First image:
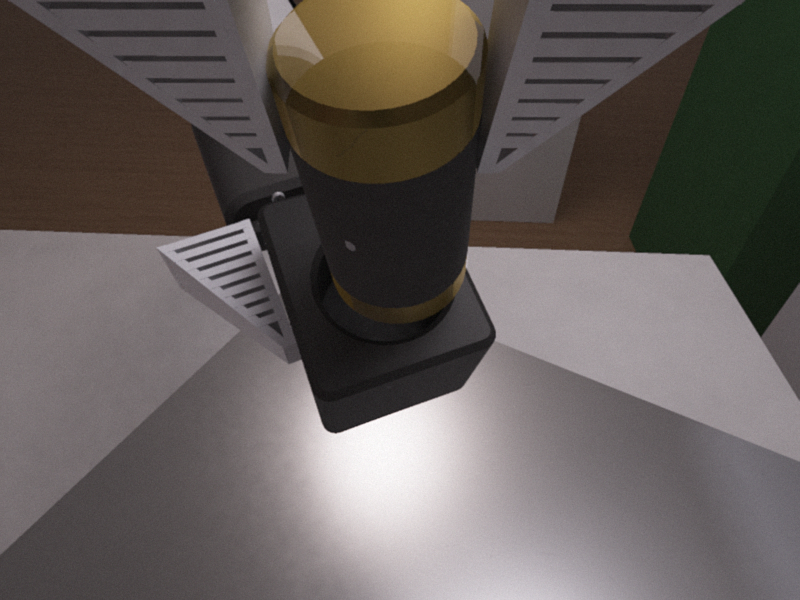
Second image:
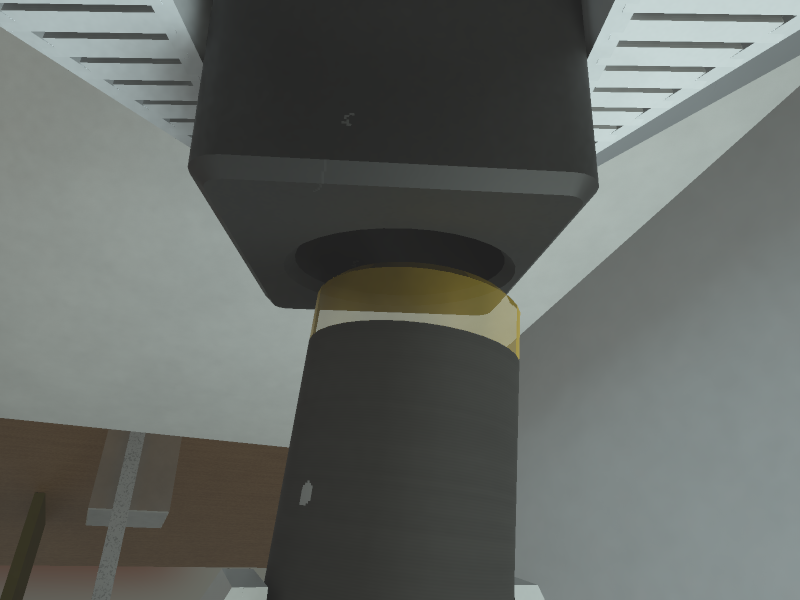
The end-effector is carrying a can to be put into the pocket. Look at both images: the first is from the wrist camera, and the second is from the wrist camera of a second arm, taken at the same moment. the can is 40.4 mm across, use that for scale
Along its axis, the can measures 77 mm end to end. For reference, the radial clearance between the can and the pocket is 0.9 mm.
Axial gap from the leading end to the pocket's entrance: 5.6 mm
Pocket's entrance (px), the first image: (384, 275)
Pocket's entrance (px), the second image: (399, 274)
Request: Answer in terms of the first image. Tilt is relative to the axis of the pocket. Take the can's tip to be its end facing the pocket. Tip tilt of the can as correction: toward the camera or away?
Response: As correction, the tip should be tilted 3° away from the camera.
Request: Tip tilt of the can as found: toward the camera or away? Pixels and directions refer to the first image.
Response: As found, the tip is tilted 3° toward the camera.
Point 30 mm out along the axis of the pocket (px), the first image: (389, 224)
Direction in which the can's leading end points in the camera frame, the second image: [0.11, -0.91, 0.39]
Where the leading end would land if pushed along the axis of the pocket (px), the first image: (397, 275)
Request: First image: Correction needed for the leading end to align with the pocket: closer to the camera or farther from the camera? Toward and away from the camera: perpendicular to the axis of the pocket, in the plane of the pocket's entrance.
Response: Closer
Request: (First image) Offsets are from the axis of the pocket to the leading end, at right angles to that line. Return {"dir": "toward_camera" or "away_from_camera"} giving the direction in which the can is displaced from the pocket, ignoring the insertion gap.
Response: {"dir": "away_from_camera"}
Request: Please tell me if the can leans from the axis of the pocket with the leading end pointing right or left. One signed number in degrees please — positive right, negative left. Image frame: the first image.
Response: 8
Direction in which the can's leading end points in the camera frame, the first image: [0.06, 0.47, 0.88]
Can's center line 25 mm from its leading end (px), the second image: (405, 427)
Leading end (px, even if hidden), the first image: (398, 266)
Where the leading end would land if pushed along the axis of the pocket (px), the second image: (418, 277)
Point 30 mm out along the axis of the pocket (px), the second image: (395, 426)
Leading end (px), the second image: (418, 303)
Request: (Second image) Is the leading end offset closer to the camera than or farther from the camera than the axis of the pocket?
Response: Farther
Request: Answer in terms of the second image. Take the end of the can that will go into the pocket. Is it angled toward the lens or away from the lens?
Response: Away from the lens
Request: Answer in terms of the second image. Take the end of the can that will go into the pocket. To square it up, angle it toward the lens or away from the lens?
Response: Toward the lens
